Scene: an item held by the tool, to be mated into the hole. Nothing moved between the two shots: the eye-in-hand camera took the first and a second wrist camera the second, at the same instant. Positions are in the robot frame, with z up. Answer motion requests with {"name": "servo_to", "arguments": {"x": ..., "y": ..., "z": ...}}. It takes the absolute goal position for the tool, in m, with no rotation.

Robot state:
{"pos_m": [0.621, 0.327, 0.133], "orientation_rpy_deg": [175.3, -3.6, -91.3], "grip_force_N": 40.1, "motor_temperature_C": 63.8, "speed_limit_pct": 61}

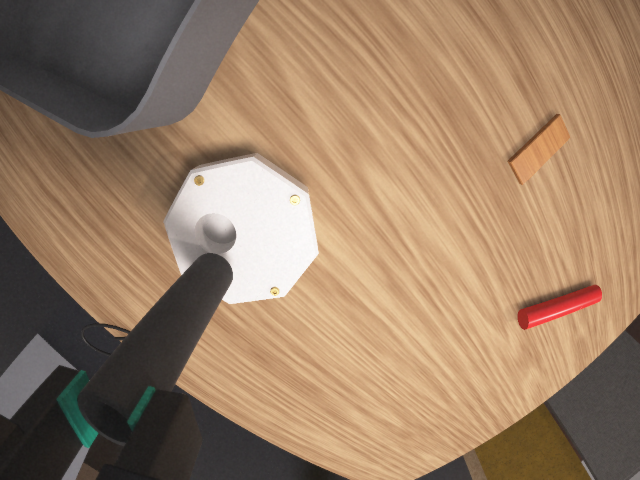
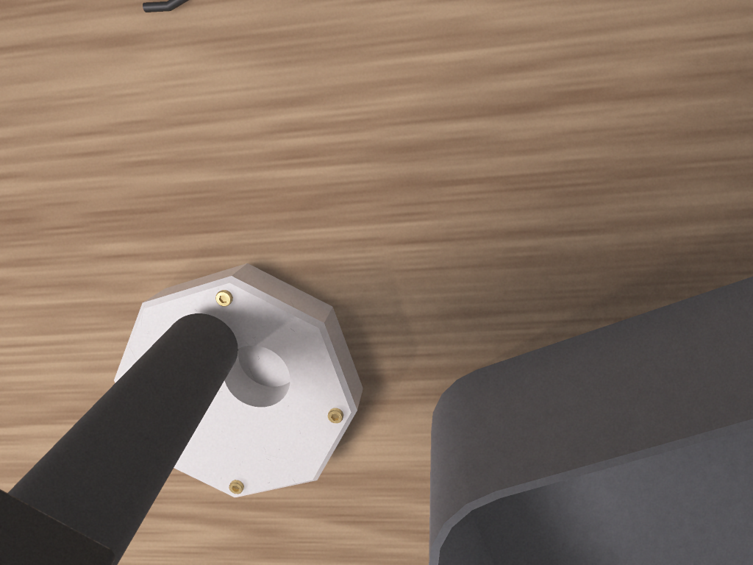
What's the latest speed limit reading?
61%
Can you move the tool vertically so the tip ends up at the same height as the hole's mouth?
{"name": "servo_to", "arguments": {"x": 0.621, "y": 0.327, "z": 0.126}}
